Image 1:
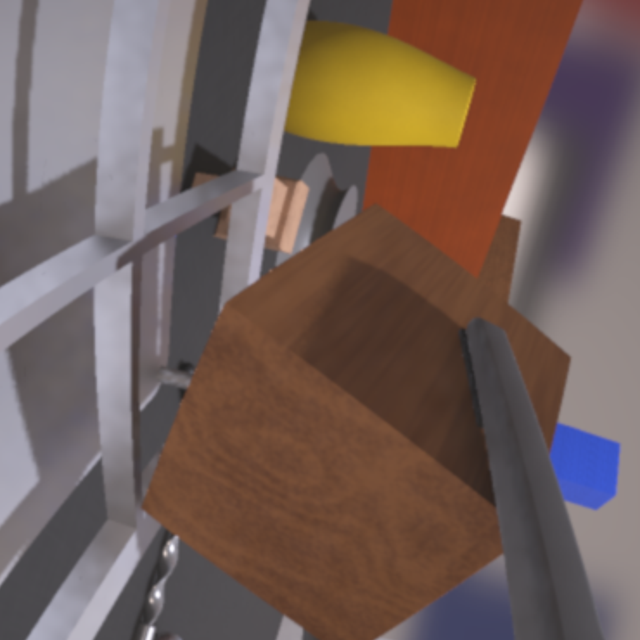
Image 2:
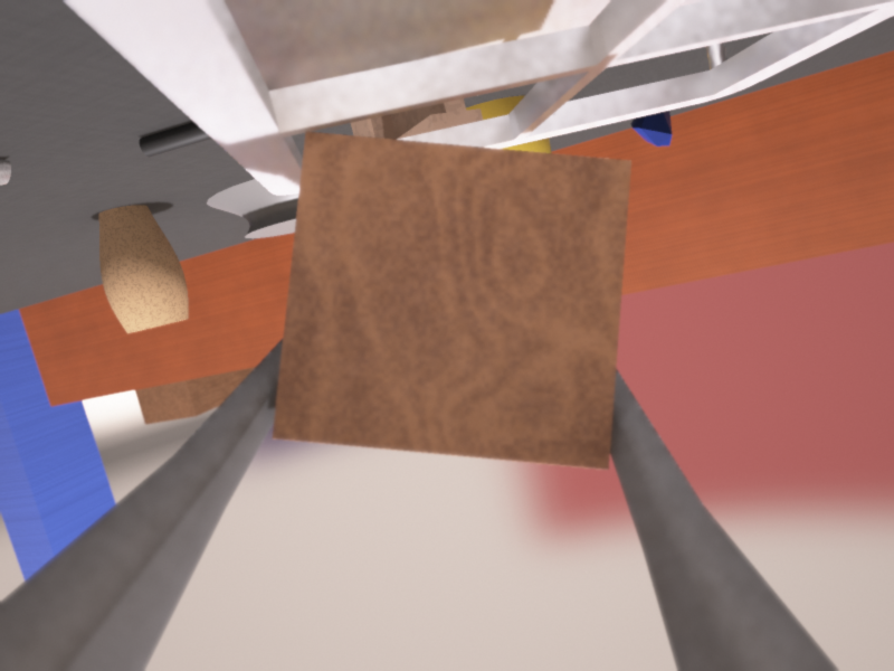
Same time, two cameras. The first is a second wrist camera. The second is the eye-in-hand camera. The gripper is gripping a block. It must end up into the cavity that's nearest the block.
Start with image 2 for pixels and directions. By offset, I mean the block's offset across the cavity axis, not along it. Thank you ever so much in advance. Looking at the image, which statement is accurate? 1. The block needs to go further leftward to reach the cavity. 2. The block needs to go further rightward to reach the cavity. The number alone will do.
1
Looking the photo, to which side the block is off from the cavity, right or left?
Right
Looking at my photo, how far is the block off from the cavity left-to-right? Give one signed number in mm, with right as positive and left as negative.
+5.7 mm
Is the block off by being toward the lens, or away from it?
Toward the lens, 5.7 mm.
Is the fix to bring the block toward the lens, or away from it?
Away from the lens, 5.7 mm.
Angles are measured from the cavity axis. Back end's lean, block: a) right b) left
b
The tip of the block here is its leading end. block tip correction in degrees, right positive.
-18.3
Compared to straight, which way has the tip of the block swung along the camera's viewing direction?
Away from the camera
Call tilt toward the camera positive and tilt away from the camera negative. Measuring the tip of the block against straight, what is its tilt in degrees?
-12.1°
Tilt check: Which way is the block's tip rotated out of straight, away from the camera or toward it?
The tip is rotated 12.1° away from the camera.
